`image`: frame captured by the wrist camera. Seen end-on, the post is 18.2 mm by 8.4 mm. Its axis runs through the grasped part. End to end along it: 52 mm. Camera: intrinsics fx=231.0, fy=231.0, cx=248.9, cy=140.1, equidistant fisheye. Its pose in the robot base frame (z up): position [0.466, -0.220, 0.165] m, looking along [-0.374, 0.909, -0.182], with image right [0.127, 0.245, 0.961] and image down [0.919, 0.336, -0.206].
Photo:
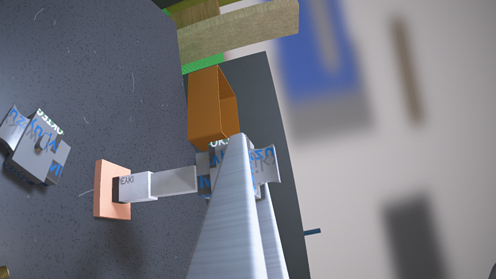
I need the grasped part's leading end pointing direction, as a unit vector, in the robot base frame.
[0.00, 0.00, -1.00]

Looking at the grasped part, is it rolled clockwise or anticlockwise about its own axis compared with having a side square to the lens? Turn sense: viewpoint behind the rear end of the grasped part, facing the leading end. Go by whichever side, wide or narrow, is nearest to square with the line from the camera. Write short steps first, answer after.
Across its leading end, its midline runs from (201, 156) to (204, 198)
Square to the camera, that would run from (199, 155) to (206, 198)
So it's rolled about 15° clockwise
Answer: Clockwise

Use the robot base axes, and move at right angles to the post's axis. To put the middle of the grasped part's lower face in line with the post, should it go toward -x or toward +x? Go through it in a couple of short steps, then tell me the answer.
Move toward the bottom of the picture ≈ 0.4 mm, along [0.96, 0.26, 0.00]
Move away from the viewer ≈ 6.4 mm, along [-0.26, 0.96, 0.00]
x: 0.4 × 0.96 + 6.4 × -0.26 = -1.3 mm
Answer: -x

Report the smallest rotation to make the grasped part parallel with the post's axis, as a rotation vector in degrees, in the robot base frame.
[0, 0, 0]

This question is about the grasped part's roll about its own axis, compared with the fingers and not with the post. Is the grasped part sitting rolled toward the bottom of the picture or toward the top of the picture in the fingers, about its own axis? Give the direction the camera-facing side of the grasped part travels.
Down

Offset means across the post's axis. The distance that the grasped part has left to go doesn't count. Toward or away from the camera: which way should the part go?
Away from the camera

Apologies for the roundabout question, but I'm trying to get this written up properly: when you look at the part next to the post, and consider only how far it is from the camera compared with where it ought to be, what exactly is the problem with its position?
It's too close to the camera
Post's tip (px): (197, 178)
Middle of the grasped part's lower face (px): (202, 176)
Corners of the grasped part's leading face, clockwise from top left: (195, 152), (207, 160), (210, 199), (197, 196)
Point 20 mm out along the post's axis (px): (222, 173)
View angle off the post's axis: 65 degrees

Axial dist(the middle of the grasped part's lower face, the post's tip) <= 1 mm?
No
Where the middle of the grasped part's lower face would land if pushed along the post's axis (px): (193, 178)
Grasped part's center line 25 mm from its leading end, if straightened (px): (236, 170)
